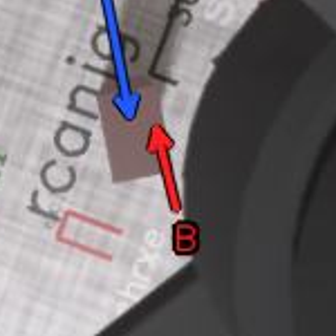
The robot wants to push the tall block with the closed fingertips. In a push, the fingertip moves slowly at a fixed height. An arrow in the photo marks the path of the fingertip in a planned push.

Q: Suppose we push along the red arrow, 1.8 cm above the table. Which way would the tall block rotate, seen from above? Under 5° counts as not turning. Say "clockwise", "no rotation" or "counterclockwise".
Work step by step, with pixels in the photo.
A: The push goes from (176, 208) to (156, 129).
In the photo, it goes mostly up.
The center of mass is at (130, 118). Projected to the push's height, it's at (128, 111).
The push's line passes right of the center of mass.
Pushing up, right of the center of mass, turns it counterclockwise.
Answer: counterclockwise
